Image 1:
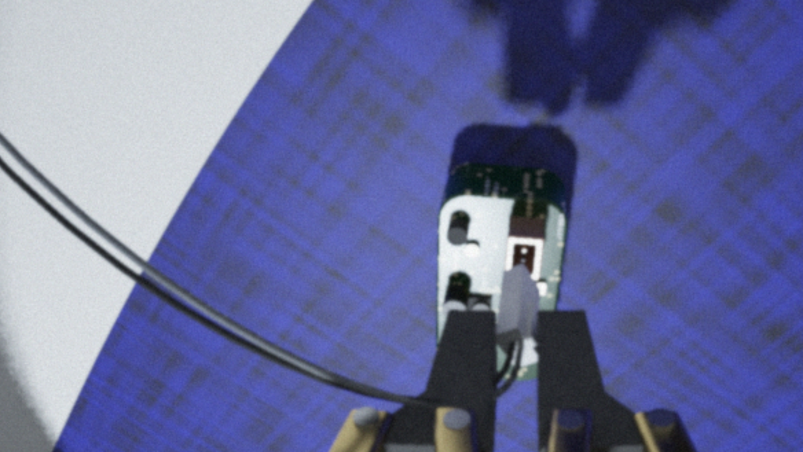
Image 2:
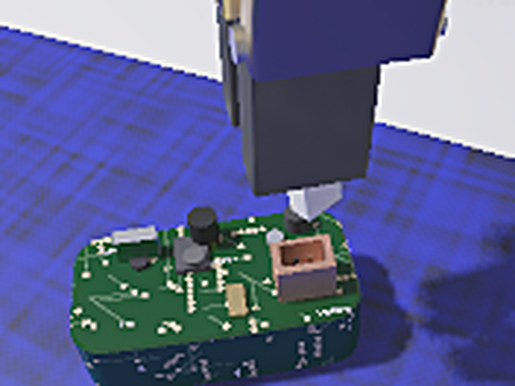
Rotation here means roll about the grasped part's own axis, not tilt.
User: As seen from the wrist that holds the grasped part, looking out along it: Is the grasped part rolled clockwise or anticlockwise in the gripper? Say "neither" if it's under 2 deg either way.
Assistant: anticlockwise
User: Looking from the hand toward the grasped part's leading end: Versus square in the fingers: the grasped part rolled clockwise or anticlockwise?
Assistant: anticlockwise
